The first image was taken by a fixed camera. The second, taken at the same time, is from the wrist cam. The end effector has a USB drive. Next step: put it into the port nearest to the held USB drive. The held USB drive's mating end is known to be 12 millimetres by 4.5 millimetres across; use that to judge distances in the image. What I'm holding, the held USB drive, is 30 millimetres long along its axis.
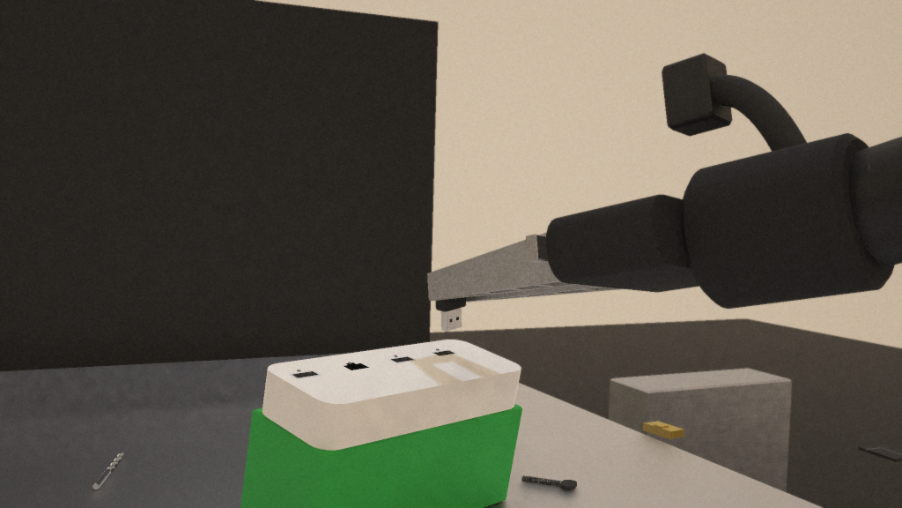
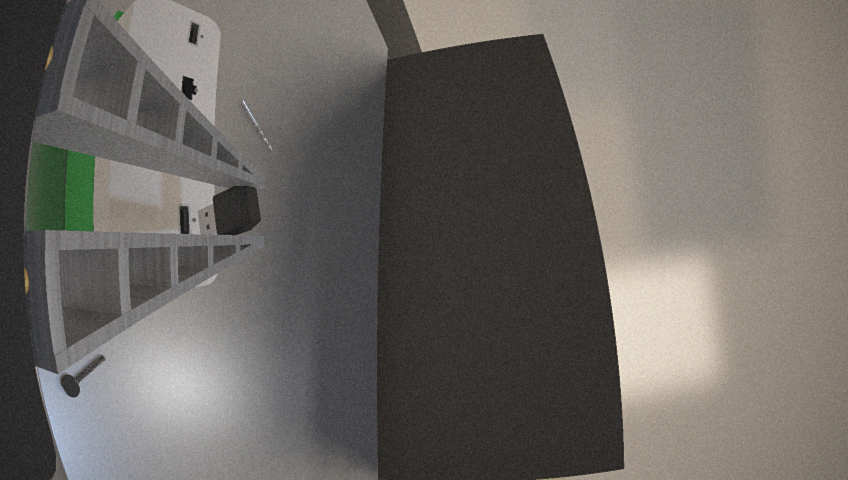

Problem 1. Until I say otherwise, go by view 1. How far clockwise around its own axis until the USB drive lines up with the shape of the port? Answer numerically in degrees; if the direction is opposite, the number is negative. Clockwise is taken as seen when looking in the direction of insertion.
-1

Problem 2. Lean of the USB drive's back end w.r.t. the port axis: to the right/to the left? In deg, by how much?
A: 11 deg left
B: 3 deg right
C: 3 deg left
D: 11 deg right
A

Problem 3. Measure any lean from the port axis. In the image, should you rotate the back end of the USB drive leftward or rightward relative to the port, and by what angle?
Rightward, 11°

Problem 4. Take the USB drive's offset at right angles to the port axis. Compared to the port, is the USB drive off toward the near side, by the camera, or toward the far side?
Toward the far side, 3.6 mm.

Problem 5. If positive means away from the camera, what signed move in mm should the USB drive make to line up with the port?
-3.6 mm

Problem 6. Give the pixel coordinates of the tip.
(451, 328)

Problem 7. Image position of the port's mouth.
(444, 353)

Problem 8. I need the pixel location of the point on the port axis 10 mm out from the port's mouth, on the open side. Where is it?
(446, 336)

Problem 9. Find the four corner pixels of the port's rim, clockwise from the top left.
(433, 352), (448, 350), (455, 353), (439, 355)

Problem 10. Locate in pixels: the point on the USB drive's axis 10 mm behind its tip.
(451, 311)

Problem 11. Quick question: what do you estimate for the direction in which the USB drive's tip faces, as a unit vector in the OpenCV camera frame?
[0.03, 0.98, 0.19]

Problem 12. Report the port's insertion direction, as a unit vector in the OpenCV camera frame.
[-0.16, 0.97, 0.19]

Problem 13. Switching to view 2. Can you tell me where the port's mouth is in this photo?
(184, 220)

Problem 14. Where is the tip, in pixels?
(202, 224)

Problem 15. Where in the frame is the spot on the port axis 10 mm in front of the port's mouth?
(195, 216)

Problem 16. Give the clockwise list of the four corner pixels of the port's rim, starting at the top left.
(179, 205), (188, 206), (189, 234), (180, 234)

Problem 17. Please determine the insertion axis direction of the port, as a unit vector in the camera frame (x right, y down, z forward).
[-0.91, 0.11, 0.39]

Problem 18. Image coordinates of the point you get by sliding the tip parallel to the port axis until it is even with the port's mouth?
(186, 229)

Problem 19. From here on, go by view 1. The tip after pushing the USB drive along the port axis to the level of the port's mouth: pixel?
(448, 351)

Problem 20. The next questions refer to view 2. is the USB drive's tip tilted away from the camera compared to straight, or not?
no

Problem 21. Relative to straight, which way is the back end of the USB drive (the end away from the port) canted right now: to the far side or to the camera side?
Far side

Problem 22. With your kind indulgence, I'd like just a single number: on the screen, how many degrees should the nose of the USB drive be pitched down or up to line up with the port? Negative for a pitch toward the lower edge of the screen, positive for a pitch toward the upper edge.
+5°

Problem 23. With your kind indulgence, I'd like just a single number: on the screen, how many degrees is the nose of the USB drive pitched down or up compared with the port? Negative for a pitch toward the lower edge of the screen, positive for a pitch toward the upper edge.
-5°
